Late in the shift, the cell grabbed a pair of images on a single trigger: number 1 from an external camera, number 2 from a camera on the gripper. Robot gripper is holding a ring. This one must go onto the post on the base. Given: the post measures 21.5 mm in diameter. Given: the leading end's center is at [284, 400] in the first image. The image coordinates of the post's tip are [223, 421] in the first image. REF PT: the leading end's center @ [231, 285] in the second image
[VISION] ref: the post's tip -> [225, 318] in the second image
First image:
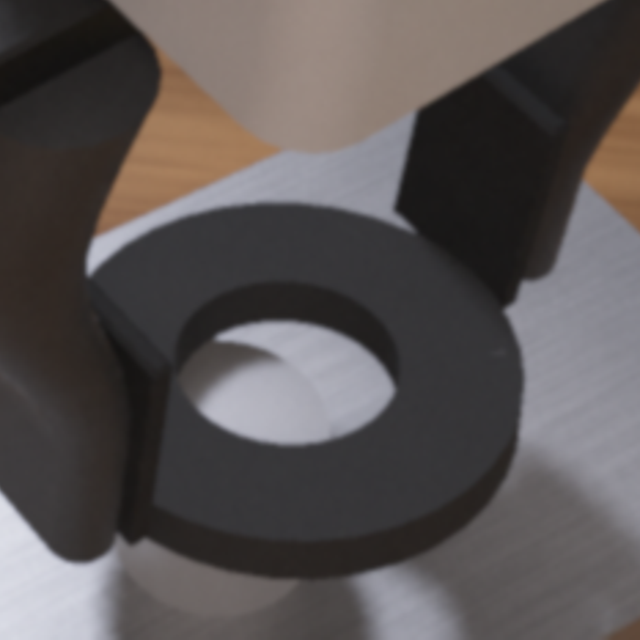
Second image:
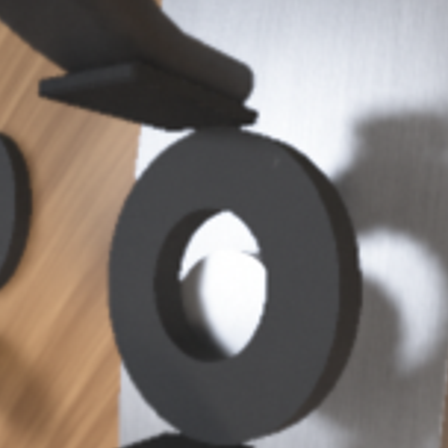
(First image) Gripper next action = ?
Tilt the ring's rear end 4° right and 5° towards the camera, pivoting on its leading end. Move the ring 6 mm left and 2 mm towards the camera. Then slide it straight on.
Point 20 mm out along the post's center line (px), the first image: [236, 294]
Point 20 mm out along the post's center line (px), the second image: [138, 327]
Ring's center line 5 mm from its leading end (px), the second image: [209, 285]
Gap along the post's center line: 3 mm
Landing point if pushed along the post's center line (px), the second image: [241, 285]
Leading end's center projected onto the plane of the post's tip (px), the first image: [282, 416]
